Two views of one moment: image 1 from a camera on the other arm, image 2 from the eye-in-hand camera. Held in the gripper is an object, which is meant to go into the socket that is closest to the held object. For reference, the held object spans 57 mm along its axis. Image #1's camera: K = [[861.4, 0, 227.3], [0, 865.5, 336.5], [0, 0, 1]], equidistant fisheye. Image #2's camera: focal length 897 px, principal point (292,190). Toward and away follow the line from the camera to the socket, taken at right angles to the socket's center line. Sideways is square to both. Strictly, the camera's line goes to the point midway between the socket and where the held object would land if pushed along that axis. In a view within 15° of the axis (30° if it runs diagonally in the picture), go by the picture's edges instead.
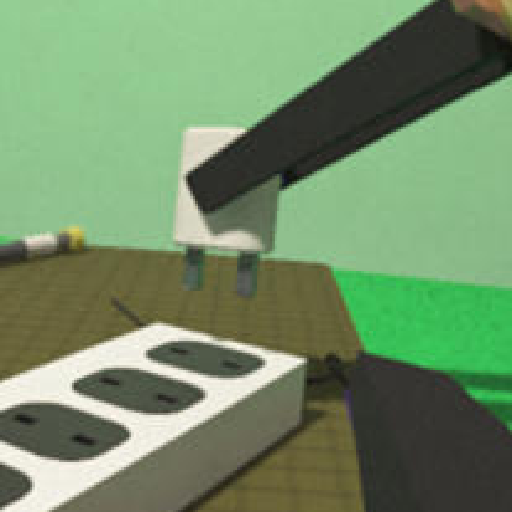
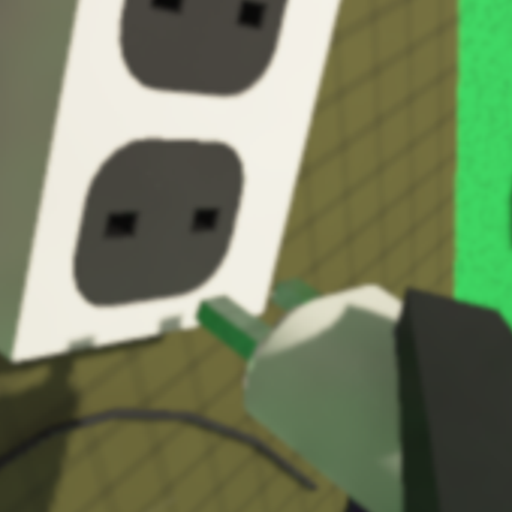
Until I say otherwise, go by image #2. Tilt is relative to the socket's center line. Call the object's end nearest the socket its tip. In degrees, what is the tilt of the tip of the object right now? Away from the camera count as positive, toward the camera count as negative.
-8°
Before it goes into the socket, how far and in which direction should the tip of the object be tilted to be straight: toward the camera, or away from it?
8° away from the camera
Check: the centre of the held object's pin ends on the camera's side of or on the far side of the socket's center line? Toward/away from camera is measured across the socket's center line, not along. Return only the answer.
Far side
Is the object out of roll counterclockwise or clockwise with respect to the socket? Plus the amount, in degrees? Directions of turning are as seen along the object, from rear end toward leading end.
0°
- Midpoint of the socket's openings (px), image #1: (205,357)
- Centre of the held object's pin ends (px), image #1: (218,292)
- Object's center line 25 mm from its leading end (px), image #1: (225,222)
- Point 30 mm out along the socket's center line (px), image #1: (211,276)
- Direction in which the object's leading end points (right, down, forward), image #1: [-0.10, 0.99, 0.11]
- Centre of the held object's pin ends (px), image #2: (247,295)
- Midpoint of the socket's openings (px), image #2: (165,222)
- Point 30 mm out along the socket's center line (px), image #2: (282,280)
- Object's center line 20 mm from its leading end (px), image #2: (333,358)
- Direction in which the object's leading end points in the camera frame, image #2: [-0.74, -0.47, 0.48]
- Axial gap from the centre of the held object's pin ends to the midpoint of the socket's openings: 23 mm
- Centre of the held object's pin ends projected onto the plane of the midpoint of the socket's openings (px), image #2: (159,250)
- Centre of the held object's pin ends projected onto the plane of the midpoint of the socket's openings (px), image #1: (213,354)
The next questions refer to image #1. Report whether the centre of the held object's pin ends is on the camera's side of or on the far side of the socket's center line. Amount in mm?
5 mm to the far side
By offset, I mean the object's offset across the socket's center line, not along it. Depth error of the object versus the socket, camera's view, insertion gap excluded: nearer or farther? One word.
farther
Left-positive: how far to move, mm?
3 mm
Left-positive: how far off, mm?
-3 mm
